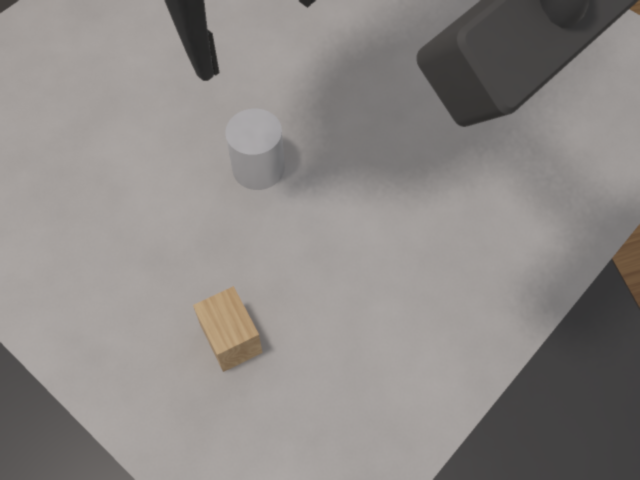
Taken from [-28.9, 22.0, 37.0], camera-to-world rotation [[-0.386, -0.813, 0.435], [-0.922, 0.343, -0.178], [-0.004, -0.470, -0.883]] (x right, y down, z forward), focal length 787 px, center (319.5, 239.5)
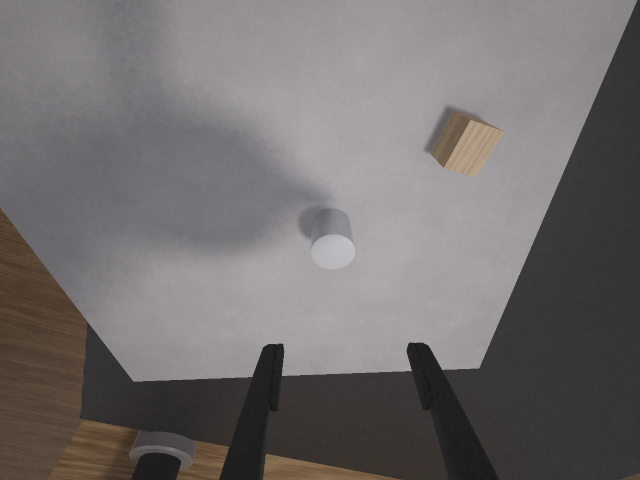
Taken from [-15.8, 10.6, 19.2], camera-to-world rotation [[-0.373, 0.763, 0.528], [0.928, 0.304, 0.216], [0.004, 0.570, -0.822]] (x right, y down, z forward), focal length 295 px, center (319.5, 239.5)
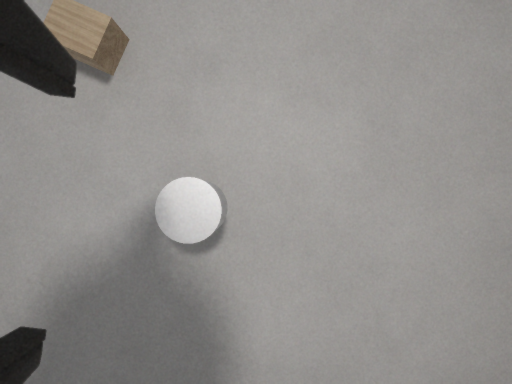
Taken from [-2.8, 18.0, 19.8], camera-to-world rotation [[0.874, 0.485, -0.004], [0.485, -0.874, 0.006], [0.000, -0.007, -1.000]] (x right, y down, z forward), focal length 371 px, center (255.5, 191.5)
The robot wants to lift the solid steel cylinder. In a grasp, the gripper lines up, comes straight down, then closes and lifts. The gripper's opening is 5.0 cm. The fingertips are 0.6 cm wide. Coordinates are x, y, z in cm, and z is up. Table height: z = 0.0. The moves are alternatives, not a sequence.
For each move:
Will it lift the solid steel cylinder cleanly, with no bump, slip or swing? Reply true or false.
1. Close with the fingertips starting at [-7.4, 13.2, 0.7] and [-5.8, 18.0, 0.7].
false
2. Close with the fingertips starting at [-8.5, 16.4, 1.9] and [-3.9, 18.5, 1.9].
false
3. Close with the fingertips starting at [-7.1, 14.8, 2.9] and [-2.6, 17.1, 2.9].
true
